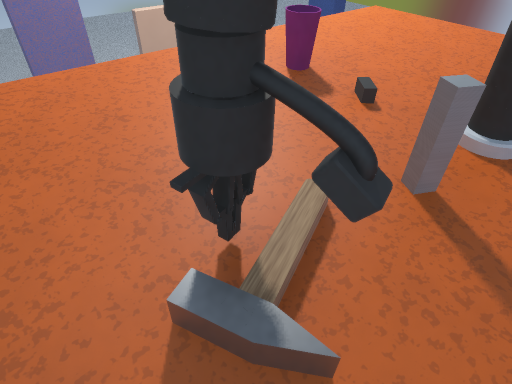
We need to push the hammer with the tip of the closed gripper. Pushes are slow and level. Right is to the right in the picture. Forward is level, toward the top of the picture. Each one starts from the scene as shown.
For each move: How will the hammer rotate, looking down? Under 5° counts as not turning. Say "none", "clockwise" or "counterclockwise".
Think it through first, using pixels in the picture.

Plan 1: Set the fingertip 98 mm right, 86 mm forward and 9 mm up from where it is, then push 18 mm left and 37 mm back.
Center of mass: (243, 313)
Path: (321, 171) to (309, 192)
The line of the push goes through the center of mass.
That leaves almost no lever to turn it.
Answer: none

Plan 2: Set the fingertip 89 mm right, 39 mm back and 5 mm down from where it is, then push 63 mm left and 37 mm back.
Center of mass: (243, 313)
Path: (329, 271) to (257, 309)
Looking along the push, its line passes 2 mm right of the center of mass.
The fingertip meets that side 57° from head-on, so it slides along it, and the force ends up right of the center of mass.
That turns it counterclockwise.
Answer: counterclockwise
